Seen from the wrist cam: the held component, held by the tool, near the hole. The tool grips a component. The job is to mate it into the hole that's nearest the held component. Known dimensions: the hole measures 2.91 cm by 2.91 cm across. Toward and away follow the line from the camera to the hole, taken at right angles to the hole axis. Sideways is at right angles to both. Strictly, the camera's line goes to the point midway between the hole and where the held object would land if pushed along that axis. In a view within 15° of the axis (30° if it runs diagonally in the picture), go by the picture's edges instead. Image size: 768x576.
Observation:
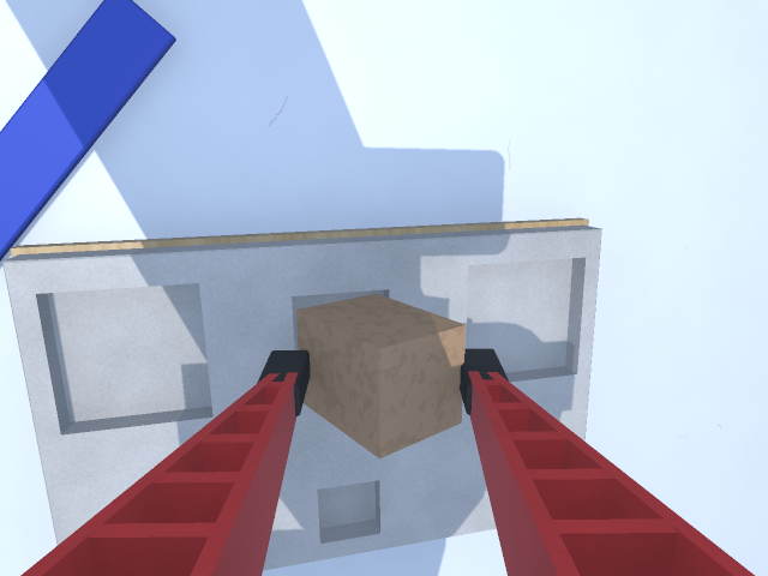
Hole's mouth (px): (343, 339)
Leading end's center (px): (339, 345)
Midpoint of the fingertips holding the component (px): (382, 362)
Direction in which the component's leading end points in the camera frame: [-0.62, -0.20, 0.76]
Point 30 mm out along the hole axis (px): (361, 378)
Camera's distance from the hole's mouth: 16.4 cm
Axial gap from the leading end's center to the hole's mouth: 1.38 cm
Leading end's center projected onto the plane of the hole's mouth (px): (332, 330)
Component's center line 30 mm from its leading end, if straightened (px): (358, 390)

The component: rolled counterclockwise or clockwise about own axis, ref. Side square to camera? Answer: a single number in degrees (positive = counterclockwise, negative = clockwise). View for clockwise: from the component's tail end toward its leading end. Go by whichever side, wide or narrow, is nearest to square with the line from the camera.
35

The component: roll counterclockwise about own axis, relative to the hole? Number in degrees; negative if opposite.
-1

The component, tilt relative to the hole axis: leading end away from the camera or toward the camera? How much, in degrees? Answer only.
Toward, 11°

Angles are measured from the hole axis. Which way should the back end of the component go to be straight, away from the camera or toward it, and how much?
Toward the camera, 11 degrees.

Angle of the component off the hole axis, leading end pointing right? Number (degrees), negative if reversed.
-23

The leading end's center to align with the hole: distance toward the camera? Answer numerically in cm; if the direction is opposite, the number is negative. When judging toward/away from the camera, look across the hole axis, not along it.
-0.41

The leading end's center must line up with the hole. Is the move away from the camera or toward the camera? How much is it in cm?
Away, 0.41 cm
